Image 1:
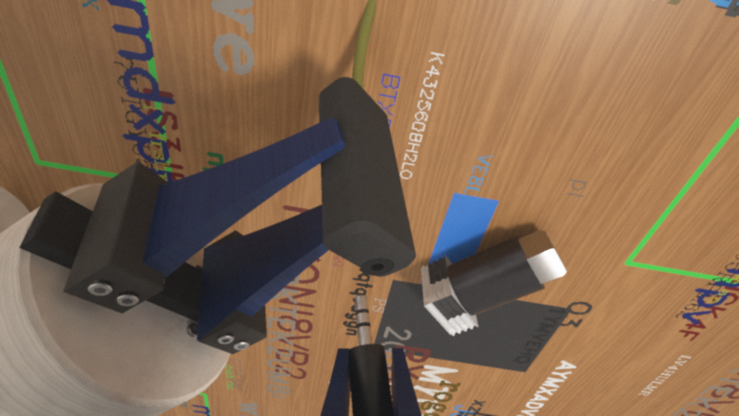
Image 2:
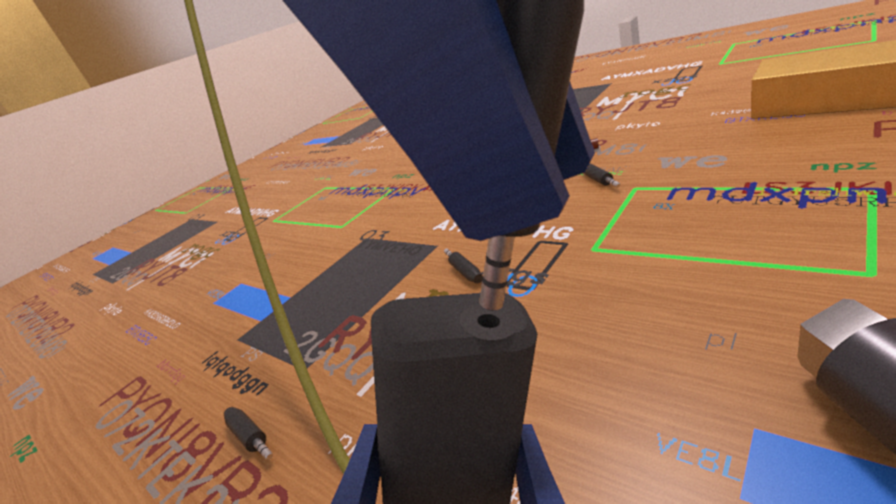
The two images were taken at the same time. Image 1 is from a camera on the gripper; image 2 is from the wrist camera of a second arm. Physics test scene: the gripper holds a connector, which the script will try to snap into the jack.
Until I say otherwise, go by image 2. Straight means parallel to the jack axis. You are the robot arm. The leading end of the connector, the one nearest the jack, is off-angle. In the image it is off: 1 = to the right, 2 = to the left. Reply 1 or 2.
2

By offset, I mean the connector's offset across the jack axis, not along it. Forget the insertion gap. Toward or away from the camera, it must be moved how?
Away from the camera

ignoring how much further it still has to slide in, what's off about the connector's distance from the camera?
it's too close

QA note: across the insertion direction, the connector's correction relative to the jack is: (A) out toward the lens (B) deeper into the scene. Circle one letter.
B
